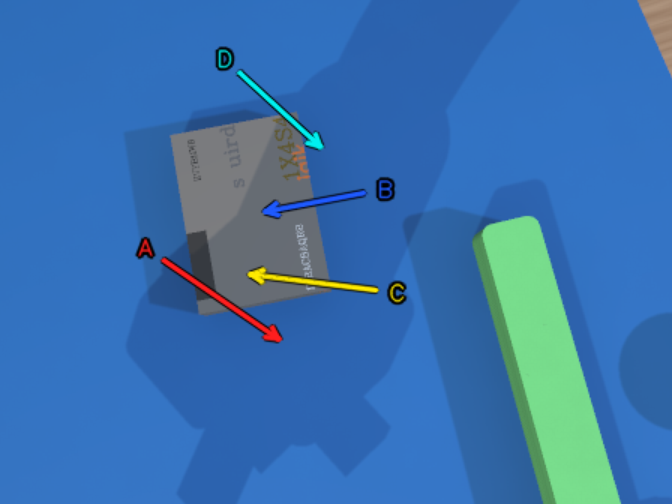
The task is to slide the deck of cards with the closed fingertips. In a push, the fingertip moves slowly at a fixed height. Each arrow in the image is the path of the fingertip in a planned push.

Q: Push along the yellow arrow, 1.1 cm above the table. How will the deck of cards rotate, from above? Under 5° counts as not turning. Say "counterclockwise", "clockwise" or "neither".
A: clockwise
